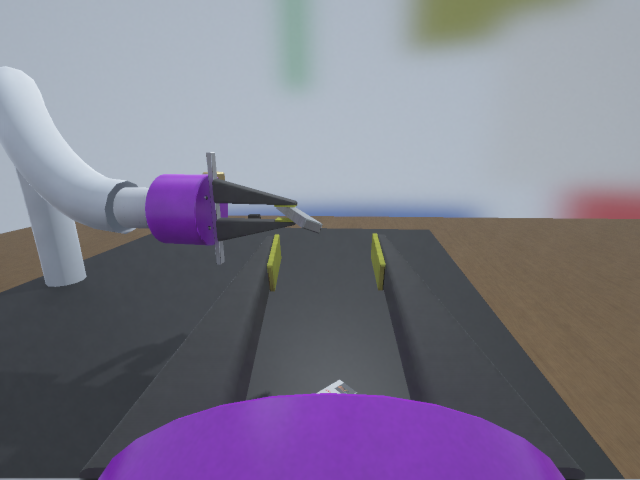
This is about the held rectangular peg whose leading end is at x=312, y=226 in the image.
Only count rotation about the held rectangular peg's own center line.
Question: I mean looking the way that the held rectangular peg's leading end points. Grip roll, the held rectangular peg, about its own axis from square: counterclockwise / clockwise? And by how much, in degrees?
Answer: Counterclockwise, 24°
